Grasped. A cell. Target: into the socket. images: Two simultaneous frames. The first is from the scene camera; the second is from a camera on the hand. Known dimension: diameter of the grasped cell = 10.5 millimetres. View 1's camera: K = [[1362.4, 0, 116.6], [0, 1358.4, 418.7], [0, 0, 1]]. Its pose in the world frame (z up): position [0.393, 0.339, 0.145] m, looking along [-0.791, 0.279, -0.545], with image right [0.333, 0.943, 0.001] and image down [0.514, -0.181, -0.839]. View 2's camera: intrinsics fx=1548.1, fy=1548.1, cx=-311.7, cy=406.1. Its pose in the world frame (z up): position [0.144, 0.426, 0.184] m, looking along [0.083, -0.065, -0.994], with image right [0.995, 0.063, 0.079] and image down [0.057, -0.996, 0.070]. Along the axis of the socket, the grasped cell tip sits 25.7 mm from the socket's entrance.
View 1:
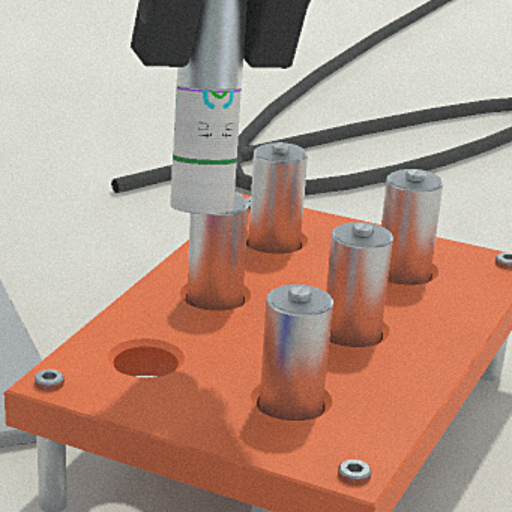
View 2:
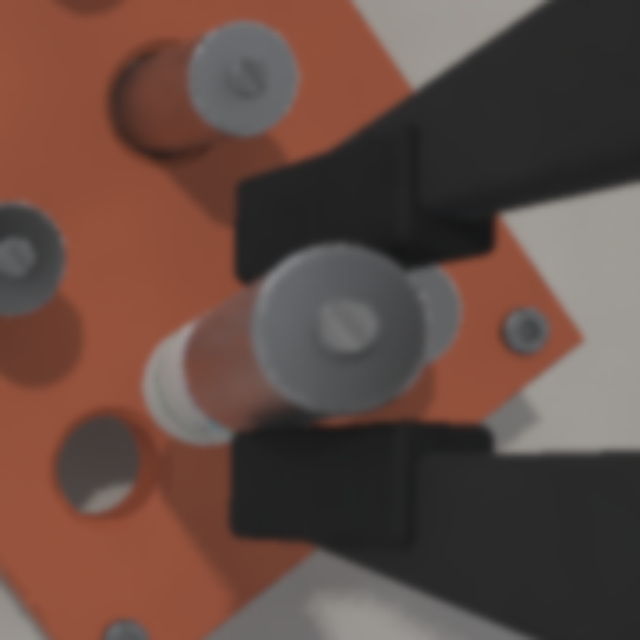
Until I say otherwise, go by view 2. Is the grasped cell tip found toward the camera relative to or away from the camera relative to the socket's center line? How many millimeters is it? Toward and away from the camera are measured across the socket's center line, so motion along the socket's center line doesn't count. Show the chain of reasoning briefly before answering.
View 2: leading end at (203, 385), socket at (112, 469)
View 1: leading end at (201, 209), socket at (145, 357)
Let g be the gap along the axis, d the offset away from view 2's camera, and s the offset downward in view 2
s ≈ -9.8 mm
In view 2 it looks 5.2 mm out along the axis: 0.35 g + 0.93 d + 0.08 s = 5.2
In view 1 it looks 24.8 mm out along the axis: 0.86 g - 0.5 d - 0.1 s = 24.8
Solving: g = 25.8 mm, d = -3.3 mm
=> Toward, 3.3 mm
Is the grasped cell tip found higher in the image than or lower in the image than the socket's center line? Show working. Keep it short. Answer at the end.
Leading end at (203, 385), socket at (112, 469)
Gap along the axis ≈ 25.7 mm
Pushed straight in, it lands at (103, 372)
Its miss has a component of 92.8 px up in the image
Scale that way ≈ 9.5 px/mm
Offset = 92.8 / 9.5 = 9.8 mm
=> Higher
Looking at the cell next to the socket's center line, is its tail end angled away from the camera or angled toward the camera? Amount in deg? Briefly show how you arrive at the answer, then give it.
Leading end at (203, 385)
30 mm back along its center line: (286, 352)
If it were straight, that would be at (380, 410)
The difference has a component of 98.9 px toward the camera
At about 13.8 px/mm, that's 98.9 / 13.8 = 7.2 mm
Its tail end leans asin(7.2 / 30) = 14° that way, so its leading end points away from the camera
=> Toward, 14°
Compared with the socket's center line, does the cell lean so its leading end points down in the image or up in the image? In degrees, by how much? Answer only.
Down, 5°
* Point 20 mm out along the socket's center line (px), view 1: (147, 253)
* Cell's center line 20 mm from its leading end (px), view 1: (209, 85)
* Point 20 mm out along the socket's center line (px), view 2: (187, 492)
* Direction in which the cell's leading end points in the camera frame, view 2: [0.14, 0.06, 0.99]
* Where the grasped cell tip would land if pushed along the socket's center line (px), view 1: (196, 343)
